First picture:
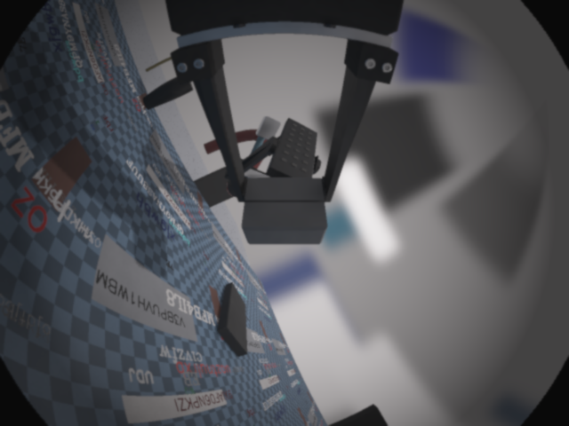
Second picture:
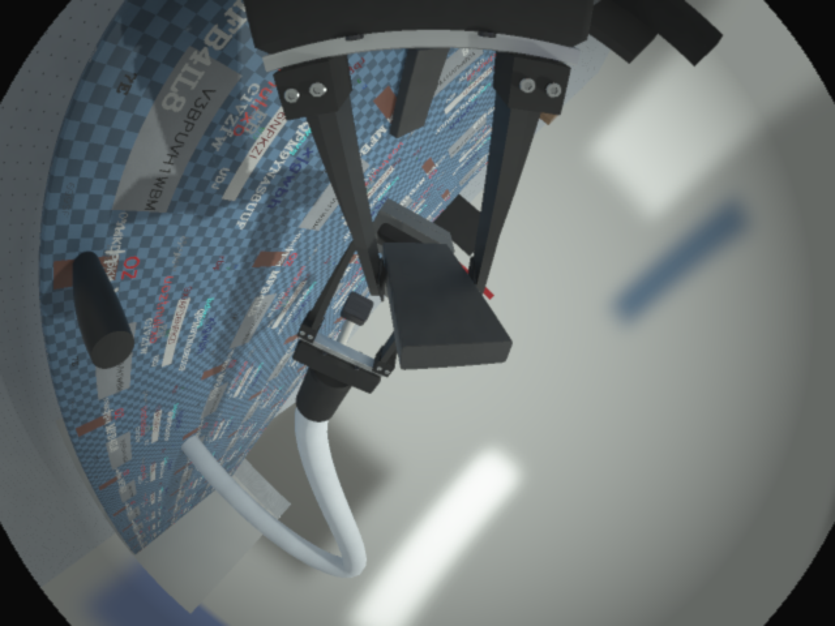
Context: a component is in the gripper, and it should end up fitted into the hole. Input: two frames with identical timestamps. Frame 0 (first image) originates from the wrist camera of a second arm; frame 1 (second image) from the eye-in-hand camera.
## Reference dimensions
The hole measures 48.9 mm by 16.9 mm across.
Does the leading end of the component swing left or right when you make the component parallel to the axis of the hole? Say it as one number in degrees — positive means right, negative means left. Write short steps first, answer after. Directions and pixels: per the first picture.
Leading end at [288, 180]
50 mm back along its center line: [295, 150]
If it were straight, that would be at [287, 147]
The difference has a component of 8.1 px right
At about 0.9 px/mm, that's 8.1 / 0.9 = 9.0 mm
Its rear end leans asin(9.0 / 50) = 10° that way, so its leading end points left
Final answer: 10

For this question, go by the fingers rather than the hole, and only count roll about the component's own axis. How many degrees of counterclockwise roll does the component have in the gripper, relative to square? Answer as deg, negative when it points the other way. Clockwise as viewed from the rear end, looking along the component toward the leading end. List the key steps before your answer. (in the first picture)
Across its leading end, its midline runs from [267, 170] to [308, 190]
Square in the fingers, that would run from [268, 168] to [307, 192]
So it's rolled about 7° clockwise
Final answer: -7

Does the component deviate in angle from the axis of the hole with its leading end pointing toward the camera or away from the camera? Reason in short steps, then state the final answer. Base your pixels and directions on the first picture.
Leading end at [288, 180]
50 mm back along its center line: [295, 150]
If it were straight, that would be at [287, 147]
The difference has a component of 2.4 px away from the camera
At about 0.69 px/mm, that's 2.4 / 0.69 = 3.5 mm
Its rear end leans asin(3.5 / 50) = 4° that way, so its leading end points toward the camera
Final answer: Toward

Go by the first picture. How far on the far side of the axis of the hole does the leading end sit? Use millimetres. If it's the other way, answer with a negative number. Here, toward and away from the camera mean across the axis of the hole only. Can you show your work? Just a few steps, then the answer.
The first picture: leading end at [288, 180], hole at [284, 188]
The second picture: leading end at [415, 251], hole at [408, 247]
Let g be the gap along the axis, d the offset away from the first picture's camera, and s the offset to the right in the first picture
s ≈ 3.6 mm
In the first picture it looks 6.9 mm out along the axis: 0.77 g - 0.63 d + 0.01 s = 6.9
In the second picture it looks 1.9 mm out along the axis: 0.35 g - 0.87 d + 0.36 s = 1.9
Solving: g = 12.4 mm, d = 4.3 mm
Final answer: 4.3

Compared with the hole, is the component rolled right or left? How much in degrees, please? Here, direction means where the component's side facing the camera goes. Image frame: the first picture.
25° right

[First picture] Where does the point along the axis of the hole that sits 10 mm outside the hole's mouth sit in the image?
[284, 179]

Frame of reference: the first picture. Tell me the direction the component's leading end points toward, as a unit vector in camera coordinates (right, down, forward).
[-0.18, 0.79, -0.58]

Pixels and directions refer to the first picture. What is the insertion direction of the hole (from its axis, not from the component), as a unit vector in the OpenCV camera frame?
[0.00, 0.85, -0.53]

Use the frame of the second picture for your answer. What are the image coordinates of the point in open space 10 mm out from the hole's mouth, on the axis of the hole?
[407, 252]

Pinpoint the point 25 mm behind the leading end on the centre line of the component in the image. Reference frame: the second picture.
[421, 267]

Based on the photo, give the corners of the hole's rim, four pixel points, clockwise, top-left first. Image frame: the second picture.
[383, 220], [443, 254], [431, 272], [372, 240]

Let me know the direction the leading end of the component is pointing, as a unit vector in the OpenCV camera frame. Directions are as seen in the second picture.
[-0.17, -0.56, 0.81]

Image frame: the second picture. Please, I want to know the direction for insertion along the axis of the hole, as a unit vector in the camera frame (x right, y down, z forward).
[0.02, -0.54, 0.84]

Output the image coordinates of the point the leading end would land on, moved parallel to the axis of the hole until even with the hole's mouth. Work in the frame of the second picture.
[415, 245]

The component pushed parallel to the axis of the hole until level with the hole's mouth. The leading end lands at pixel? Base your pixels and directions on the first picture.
[288, 191]

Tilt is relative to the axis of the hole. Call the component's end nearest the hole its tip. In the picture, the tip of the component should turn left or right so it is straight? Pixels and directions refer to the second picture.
right

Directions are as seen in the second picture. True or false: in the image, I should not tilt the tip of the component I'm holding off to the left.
True
